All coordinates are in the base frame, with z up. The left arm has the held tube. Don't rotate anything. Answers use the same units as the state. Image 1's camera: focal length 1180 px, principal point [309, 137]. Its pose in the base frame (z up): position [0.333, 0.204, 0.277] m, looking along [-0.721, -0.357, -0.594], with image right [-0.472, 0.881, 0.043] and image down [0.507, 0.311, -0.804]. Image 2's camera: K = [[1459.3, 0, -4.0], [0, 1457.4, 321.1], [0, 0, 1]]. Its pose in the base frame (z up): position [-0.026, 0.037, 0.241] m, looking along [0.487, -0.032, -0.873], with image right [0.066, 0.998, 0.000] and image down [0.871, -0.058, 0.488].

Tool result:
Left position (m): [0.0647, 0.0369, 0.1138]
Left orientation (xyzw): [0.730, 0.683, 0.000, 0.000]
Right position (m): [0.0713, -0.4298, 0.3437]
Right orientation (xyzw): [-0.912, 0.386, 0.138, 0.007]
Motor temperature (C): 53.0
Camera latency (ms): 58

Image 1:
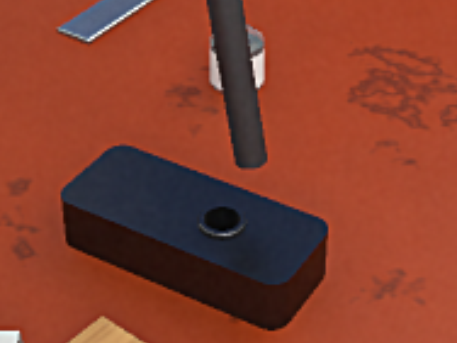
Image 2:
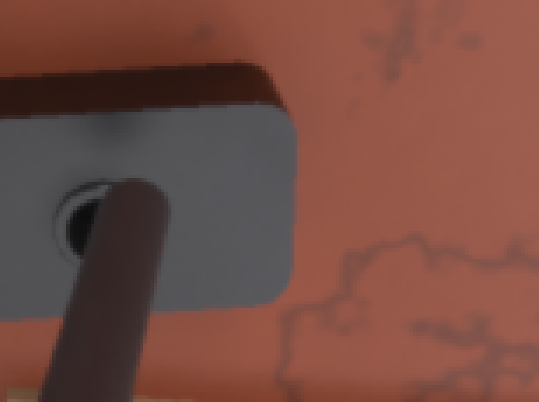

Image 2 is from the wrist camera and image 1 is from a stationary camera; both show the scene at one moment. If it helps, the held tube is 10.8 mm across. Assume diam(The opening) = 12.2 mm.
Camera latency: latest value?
58 ms
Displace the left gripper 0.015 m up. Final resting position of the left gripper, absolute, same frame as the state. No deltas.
[0.0647, 0.0369, 0.1288]
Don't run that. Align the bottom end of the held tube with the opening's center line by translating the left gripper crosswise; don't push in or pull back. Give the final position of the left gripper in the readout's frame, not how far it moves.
[0.0764, 0.0328, 0.1138]
